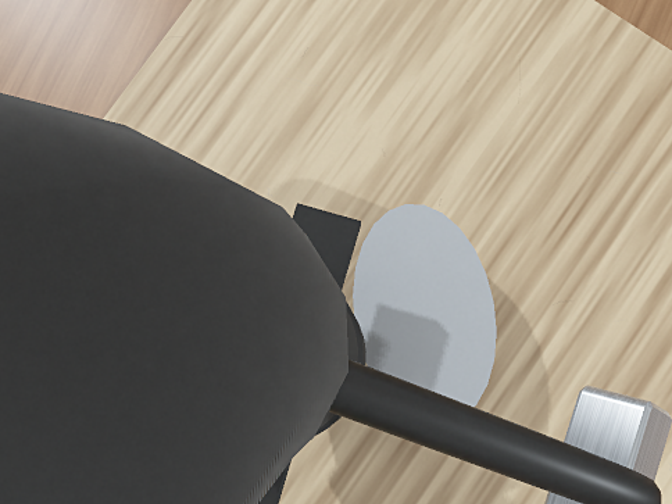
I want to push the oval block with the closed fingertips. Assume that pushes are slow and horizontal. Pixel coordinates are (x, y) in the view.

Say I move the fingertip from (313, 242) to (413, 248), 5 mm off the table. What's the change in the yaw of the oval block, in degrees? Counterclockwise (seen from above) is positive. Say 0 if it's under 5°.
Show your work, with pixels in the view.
In the view, it goes mostly right.
The center of mass is at (422, 317).
The push's line passes above the center of mass.
Pushing right, above the center of mass, turns it clockwise.
Answer: -23
